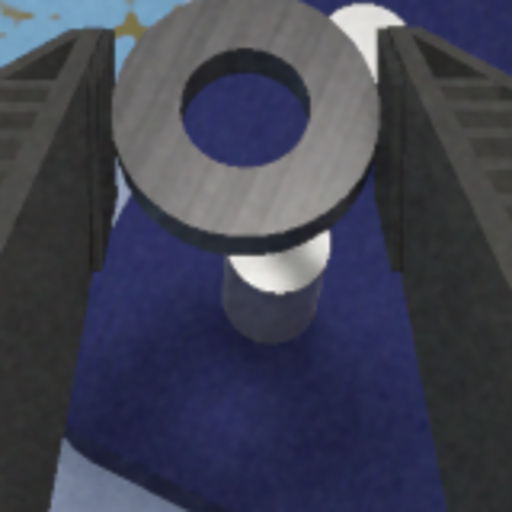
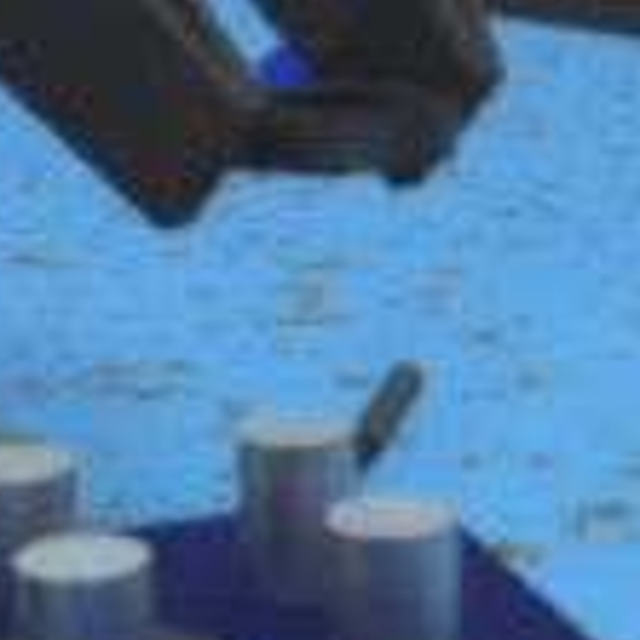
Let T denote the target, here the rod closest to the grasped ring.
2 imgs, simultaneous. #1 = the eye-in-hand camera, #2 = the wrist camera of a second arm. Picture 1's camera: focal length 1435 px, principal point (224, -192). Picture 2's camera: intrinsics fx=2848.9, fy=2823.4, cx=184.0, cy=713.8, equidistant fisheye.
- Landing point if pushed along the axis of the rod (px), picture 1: (235, 239)
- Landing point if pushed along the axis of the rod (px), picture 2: (333, 417)
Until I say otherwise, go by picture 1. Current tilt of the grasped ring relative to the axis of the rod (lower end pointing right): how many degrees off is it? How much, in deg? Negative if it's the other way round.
3
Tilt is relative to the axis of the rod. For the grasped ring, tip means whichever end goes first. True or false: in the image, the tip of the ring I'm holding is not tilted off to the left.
True
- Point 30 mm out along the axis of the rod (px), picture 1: (296, 119)
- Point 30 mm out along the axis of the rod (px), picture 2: (284, 131)
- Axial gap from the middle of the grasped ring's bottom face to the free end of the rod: 27.0 mm
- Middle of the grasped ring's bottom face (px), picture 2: (324, 153)
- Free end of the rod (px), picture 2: (295, 427)
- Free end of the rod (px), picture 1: (278, 241)
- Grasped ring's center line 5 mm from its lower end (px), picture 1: (245, 107)
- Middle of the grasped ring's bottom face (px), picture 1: (245, 130)
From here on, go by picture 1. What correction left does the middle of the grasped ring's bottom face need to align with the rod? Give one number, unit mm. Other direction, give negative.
-4.9
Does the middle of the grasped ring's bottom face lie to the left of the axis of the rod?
Yes
